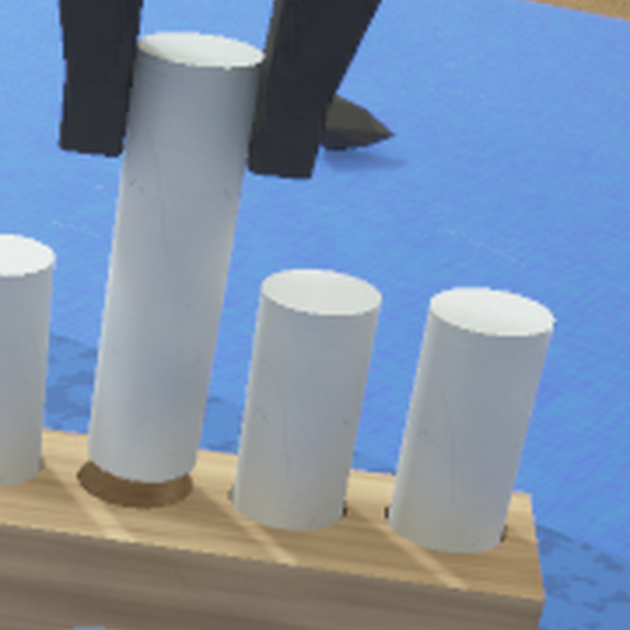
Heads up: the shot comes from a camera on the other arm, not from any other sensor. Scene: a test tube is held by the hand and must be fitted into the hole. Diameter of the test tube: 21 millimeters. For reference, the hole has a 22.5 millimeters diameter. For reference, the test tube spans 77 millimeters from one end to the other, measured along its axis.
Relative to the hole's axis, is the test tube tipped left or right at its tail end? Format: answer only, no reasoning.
Right
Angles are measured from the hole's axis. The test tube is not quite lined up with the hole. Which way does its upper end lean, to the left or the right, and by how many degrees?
To the right, 2.1°
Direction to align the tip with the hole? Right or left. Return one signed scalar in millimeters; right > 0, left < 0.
-0.7
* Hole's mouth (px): [135, 479]
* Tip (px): [140, 458]
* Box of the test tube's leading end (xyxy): [91, 435, 190, 482]
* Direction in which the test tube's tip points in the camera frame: [-0.08, 0.84, 0.54]
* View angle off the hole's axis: 61.7°
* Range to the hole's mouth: 31.5 cm
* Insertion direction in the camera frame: [-0.04, 0.85, 0.53]
